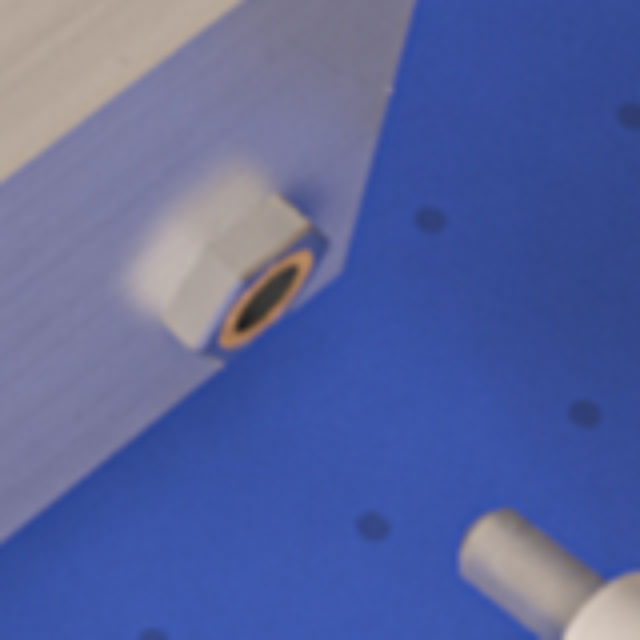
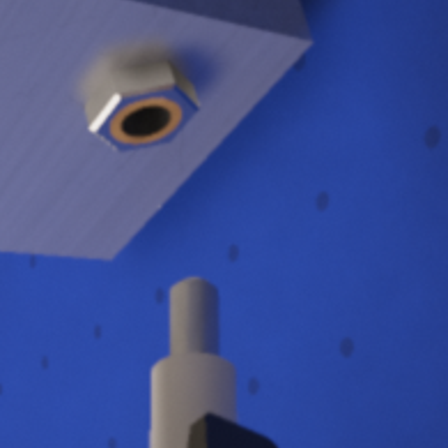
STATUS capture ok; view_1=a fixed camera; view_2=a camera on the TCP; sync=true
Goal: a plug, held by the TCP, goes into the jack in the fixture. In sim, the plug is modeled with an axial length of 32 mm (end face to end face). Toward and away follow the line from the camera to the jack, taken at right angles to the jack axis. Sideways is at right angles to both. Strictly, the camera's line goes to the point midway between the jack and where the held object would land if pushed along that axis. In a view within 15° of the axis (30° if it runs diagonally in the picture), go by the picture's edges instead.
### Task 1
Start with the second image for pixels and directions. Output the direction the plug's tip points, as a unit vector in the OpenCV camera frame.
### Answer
[0.01, -0.91, 0.42]
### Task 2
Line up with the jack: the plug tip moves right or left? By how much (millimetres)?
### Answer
0.4 mm left
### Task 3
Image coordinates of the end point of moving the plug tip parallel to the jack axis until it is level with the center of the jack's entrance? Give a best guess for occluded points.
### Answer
[151, 130]
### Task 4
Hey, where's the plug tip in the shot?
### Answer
[194, 286]
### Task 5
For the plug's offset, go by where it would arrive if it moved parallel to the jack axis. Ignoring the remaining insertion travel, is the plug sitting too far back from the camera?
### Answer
Yes.
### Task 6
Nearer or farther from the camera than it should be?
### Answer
farther
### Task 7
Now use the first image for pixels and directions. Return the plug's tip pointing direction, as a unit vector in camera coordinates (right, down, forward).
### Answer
[-0.58, -0.45, 0.68]
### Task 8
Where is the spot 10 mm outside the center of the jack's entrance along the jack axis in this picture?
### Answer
[375, 398]
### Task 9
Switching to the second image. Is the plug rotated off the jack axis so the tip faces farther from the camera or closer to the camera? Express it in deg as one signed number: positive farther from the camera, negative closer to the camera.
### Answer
8
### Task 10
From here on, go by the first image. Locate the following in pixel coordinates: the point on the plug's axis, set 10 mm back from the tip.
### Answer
[593, 624]
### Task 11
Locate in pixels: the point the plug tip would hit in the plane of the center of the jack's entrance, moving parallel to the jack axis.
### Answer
[248, 322]
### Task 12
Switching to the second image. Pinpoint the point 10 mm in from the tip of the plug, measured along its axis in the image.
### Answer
[194, 364]
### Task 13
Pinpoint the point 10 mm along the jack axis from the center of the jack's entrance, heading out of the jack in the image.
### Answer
[165, 194]
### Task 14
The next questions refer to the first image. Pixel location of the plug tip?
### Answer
[480, 536]
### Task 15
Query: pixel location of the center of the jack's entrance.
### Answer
[266, 298]
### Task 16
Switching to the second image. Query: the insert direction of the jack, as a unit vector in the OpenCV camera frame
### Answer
[-0.23, -0.92, 0.32]
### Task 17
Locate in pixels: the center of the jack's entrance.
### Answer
[145, 121]
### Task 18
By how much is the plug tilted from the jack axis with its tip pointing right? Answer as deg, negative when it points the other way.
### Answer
13
